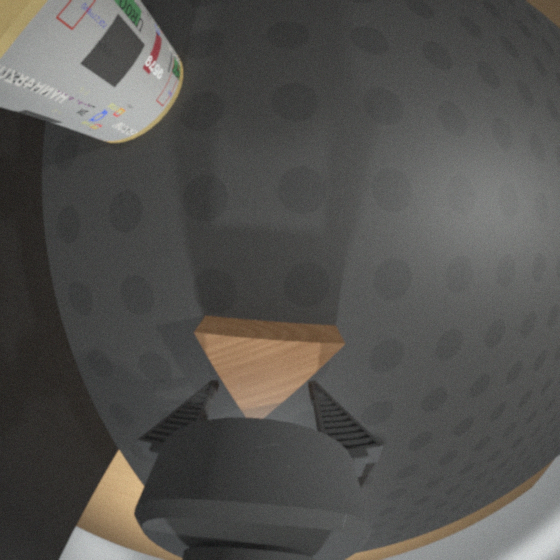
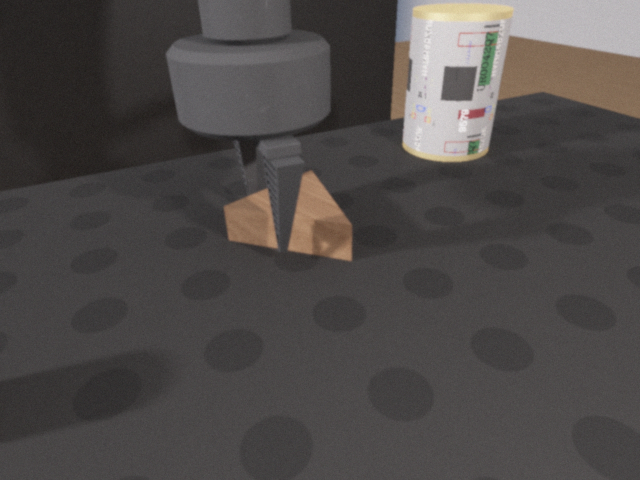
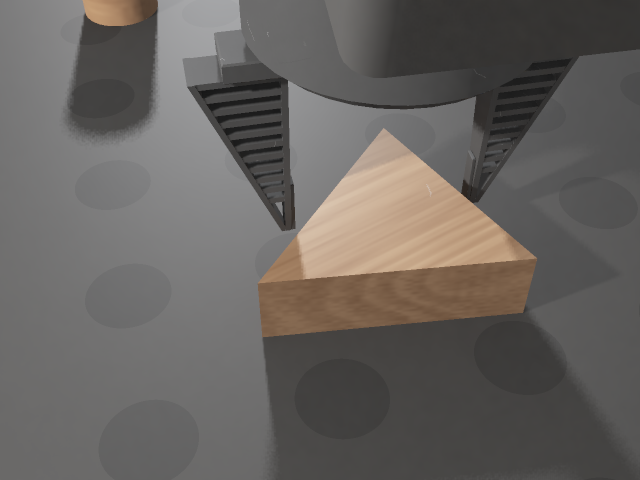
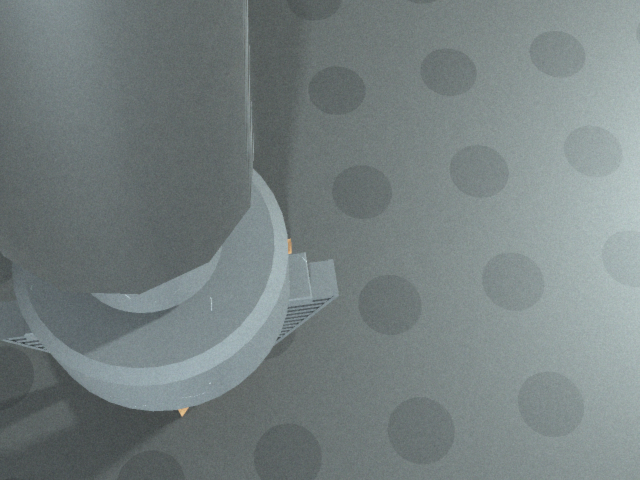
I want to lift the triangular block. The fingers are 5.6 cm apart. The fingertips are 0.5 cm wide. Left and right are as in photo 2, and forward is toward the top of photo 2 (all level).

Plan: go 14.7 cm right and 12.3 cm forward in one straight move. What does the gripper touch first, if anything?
The triangular block
